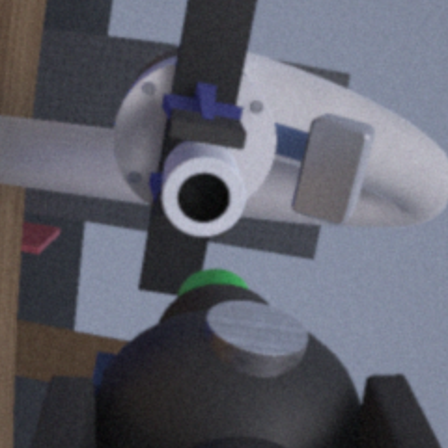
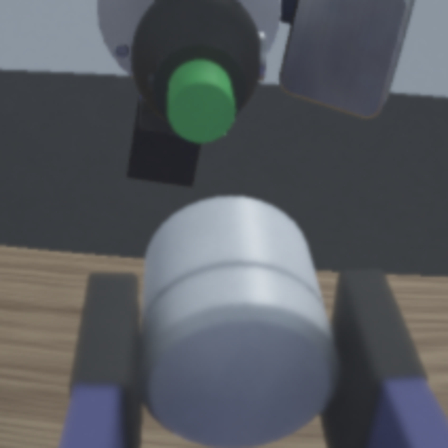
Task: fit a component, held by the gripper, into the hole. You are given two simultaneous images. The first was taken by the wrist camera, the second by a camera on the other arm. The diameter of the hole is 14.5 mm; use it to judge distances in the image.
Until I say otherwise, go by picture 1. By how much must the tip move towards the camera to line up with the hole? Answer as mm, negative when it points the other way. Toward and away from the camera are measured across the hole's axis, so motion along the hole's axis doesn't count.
1.6
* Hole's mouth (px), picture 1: (203, 198)
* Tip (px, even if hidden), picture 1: (214, 300)
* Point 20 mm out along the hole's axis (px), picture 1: (207, 224)
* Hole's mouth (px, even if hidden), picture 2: (227, 267)
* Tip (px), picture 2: (201, 113)
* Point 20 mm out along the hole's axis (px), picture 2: (219, 197)
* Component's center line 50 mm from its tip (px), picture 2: (195, 44)
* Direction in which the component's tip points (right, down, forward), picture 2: [0.00, 0.42, -0.91]
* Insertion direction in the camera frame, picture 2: [0.00, 0.42, -0.91]
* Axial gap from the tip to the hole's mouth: 55.6 mm
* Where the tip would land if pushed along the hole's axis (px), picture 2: (215, 266)
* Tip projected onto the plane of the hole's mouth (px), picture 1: (203, 203)
